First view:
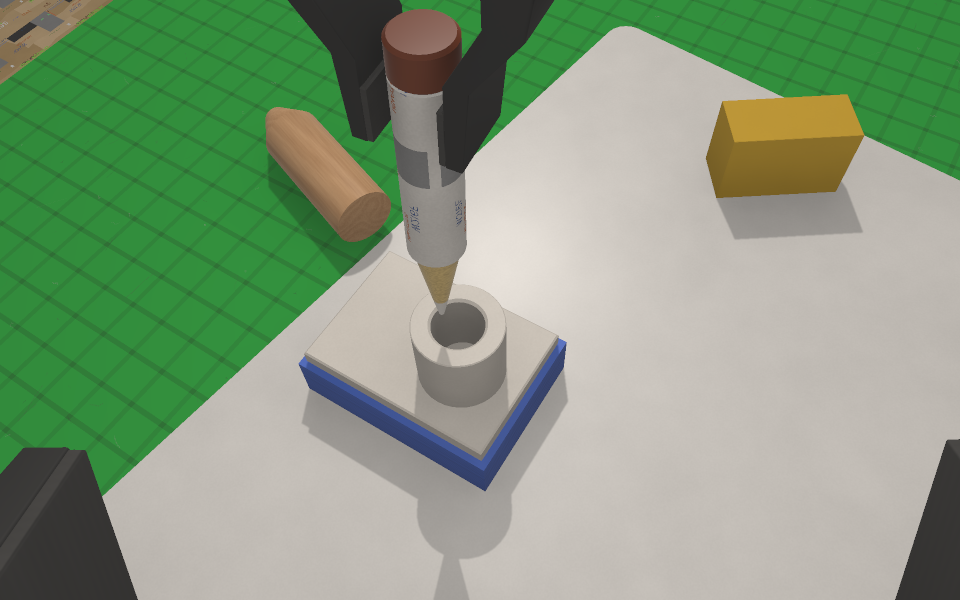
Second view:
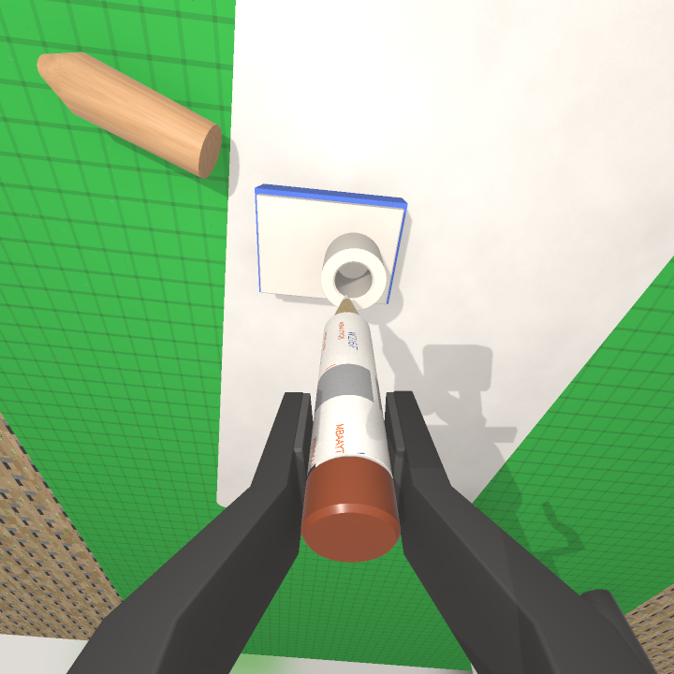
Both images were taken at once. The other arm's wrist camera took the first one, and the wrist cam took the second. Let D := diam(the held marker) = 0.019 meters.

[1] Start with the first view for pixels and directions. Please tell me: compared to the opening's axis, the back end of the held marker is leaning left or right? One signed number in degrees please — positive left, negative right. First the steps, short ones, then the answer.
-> Leading end at [441, 312]
50 mm back along its center line: [435, 221]
If it were straight, that would be at [430, 224]
The difference has a component of 5.1 px right
At about 3.3 px/mm, that's 5.1 / 3.3 = 1.5 mm
Its back end leans asin(1.5 / 50) = 2° that way, so its leading end points left
=> -2

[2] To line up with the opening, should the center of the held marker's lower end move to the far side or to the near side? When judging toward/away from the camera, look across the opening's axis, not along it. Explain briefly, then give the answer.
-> The first view: leading end at [441, 312], opening at [457, 324]
The second view: leading end at [346, 296], opening at [353, 281]
Let g be the gap along the axis, d the offset away from the first view's camera, and s the offset to the right in the first view
s ≈ -5.2 mm
In the first view it looks 4.6 mm out along the axis: 0.52 g + 0.85 d + 0.01 s = 4.6
In the second view it looks 7.4 mm out along the axis: 0.37 g - 0.8 d - 0.46 s = 7.4
Solving: g = 10.9 mm, d = -1.2 mm
=> far side

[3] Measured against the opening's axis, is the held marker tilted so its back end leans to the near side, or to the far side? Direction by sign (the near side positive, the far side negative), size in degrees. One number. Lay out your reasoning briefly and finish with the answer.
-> If it were straight, the held marker would be seen about 32° from end-on
It's seen about 34° from end-on
Its back end leans 34 - 32 = 2° to the far side, so its leading end points to the near side
=> -2

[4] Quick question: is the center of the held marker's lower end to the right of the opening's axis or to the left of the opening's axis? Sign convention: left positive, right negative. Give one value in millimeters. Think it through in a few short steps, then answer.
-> Leading end at [441, 312], opening at [457, 324]
Gap along the axis ≈ 10.8 mm
Pushed straight in, it lands at [443, 328]
Its miss has a component of 14.3 px left
Scale that way ≈ 2.73 px/mm
Offset = 14.3 / 2.73 = 5.2 mm
=> 5.2
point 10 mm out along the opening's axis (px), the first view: [456, 309]
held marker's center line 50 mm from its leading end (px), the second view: [347, 347]
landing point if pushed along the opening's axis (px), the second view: [346, 288]

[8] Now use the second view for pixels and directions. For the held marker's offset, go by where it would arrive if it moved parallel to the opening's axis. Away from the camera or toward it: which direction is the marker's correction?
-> Toward the camera.

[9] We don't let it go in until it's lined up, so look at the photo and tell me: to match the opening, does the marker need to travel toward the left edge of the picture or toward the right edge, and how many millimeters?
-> Toward the right edge, 3.8 mm

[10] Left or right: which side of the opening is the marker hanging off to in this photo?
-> left
